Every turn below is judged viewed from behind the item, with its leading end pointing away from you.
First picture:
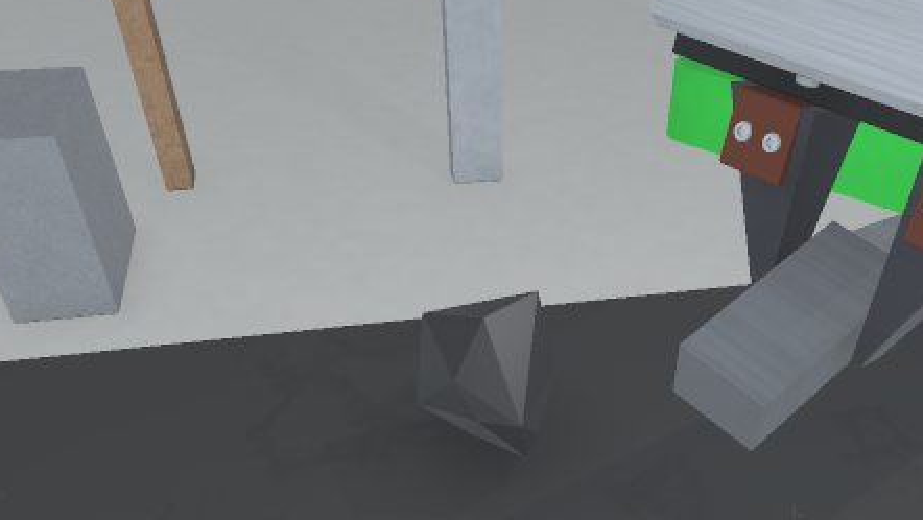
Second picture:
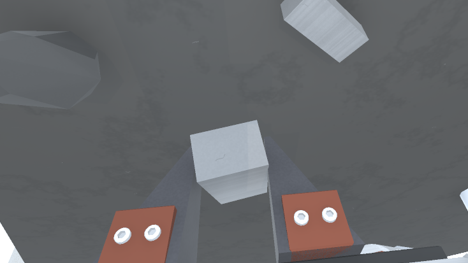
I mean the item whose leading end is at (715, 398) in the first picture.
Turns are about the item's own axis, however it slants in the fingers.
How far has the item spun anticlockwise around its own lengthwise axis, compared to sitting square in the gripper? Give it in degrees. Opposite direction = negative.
8.9
